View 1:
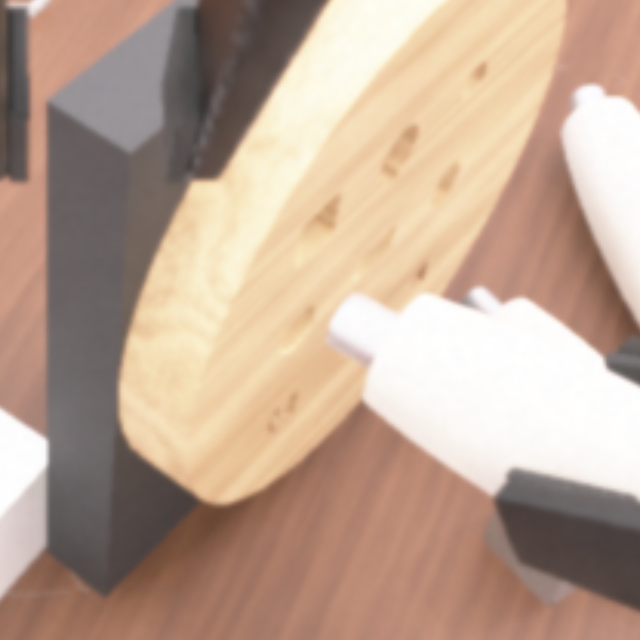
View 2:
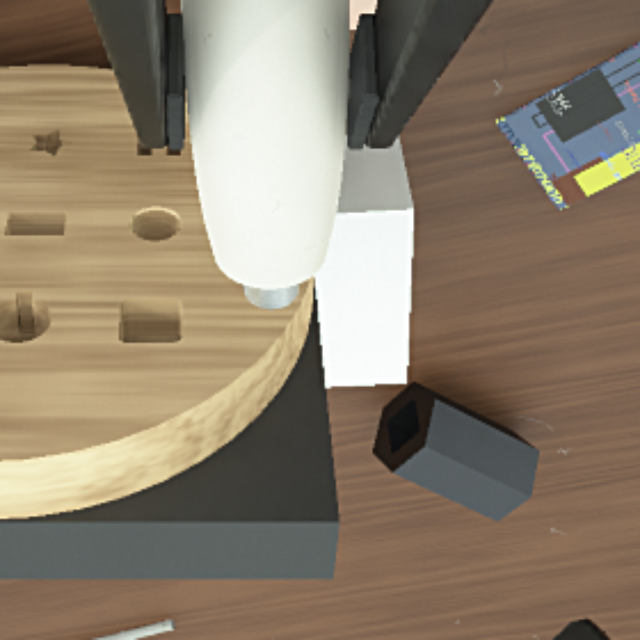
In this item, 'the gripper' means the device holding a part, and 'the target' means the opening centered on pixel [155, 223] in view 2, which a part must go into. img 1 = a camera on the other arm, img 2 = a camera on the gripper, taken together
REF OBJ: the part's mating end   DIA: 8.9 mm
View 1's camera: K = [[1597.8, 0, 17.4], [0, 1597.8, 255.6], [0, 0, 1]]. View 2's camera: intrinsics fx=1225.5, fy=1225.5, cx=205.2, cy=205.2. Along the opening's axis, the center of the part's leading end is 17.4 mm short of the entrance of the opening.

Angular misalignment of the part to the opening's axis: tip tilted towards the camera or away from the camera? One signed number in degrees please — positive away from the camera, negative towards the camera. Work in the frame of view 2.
1.6
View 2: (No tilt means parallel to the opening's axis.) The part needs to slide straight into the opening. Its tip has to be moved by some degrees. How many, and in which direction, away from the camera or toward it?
1.6 degrees, toward the camera.
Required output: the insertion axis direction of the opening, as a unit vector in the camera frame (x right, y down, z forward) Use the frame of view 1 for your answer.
[-0.74, -0.51, 0.45]
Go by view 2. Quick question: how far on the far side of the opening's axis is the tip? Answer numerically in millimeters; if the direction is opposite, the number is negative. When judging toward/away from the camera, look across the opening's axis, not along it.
-37.5
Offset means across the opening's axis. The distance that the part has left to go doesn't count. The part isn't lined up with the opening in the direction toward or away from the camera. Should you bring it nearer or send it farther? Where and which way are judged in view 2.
Farther
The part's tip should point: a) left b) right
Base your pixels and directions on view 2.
a
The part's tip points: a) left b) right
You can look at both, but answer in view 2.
b
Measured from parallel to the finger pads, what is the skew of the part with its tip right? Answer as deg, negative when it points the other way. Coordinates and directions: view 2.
2.9
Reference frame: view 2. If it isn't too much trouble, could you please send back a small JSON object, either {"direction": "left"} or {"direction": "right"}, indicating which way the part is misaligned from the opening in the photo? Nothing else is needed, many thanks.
{"direction": "right"}
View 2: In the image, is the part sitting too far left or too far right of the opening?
Right
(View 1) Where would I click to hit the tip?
[342, 318]
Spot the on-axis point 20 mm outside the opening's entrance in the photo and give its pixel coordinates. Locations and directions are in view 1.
[394, 392]
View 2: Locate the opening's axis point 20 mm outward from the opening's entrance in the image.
[152, 140]
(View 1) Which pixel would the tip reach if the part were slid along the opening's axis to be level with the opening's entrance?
[248, 258]
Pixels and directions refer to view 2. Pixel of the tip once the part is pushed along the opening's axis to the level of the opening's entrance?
[267, 364]
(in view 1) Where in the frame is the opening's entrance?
[298, 329]
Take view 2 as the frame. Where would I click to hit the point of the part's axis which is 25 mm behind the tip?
[268, 171]
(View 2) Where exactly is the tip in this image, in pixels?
[271, 290]
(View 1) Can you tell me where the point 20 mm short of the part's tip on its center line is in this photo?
[464, 387]
